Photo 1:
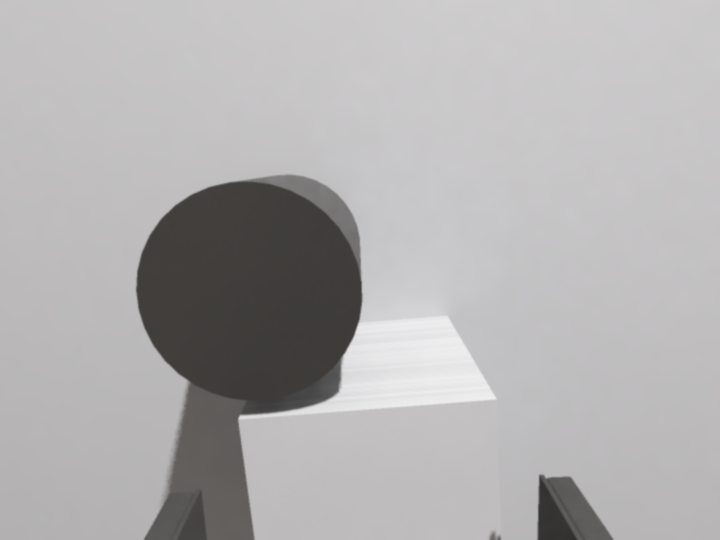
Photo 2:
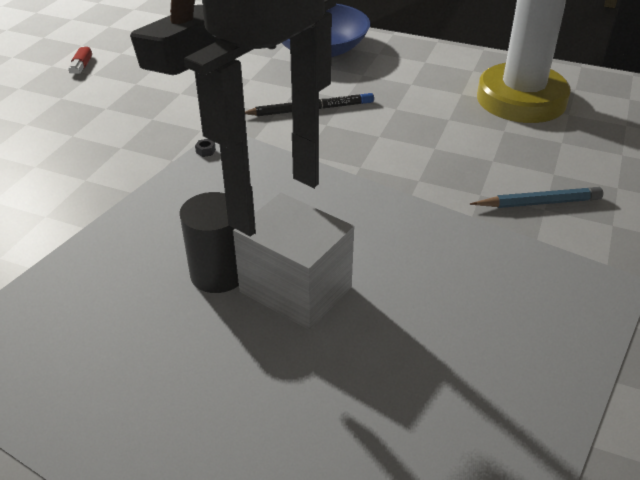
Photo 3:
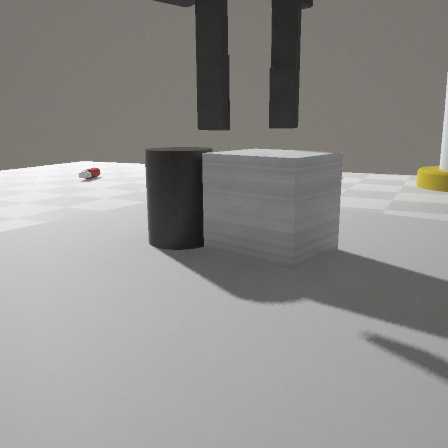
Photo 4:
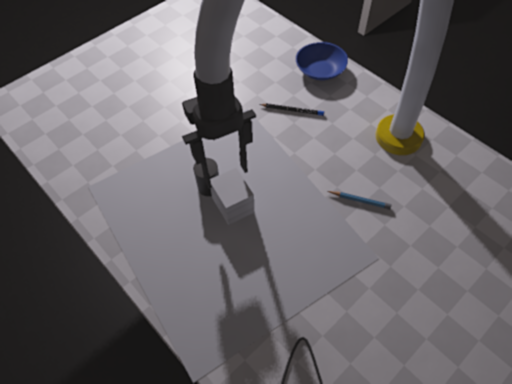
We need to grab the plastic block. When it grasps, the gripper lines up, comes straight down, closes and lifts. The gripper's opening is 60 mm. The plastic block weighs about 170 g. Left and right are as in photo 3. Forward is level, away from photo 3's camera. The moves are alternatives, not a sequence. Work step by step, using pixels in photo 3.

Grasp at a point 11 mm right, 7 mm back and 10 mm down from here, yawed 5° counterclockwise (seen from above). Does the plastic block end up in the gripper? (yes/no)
Open fingertips: (240, 149) and (295, 144)
Their height above the table: 62 mm
Way in: clear.
Between the pads: nothing. They close 3 mm short of it.
Answer: no

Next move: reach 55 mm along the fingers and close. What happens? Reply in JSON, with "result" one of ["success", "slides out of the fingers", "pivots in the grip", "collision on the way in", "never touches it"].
Open fingertips: (217, 227) and (279, 211)
Their height above the table: 17 mm
Way in: clear.
The fingers overlap it by 42 mm from their tips.
Width at the pads: 52 mm
Once gripped, the pads press on it head-on.
Weight: about 170 g
Center of mass: (271, 202), 15 mm horizontally from the middle of where it's gripped
The pads can hold that.
Answer: {"result": "success"}

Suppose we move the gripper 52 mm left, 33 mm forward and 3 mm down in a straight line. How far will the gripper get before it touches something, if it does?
Path of the gripper's tip: (251, 129) to (170, 133)
Height above the table: 72 mm to 69 mm
Nothing is in the way.
Answer: All the way

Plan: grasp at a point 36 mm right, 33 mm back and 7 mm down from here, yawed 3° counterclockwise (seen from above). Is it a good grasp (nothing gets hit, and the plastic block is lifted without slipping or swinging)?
Open fingertips: (293, 145) and (347, 140)
Their height above the table: 65 mm
Way in: clear.
Between the pads: nothing. They close 7 mm short of it.
Answer: No.

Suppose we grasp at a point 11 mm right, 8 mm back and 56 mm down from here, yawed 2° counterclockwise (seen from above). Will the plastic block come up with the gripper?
Open fingertips: (238, 232) and (296, 214)
Their height above the table: 16 mm
Way in: clear.
The fingers overlap it by 42 mm from their tips.
Width at the pads: 51 mm
Once gripped, the pads press on it head-on.
Weight: about 170 g
Center of mass: (271, 202), 2 mm horizontally from the middle of where it's gripped
The pads can hold that.
Answer: Yes
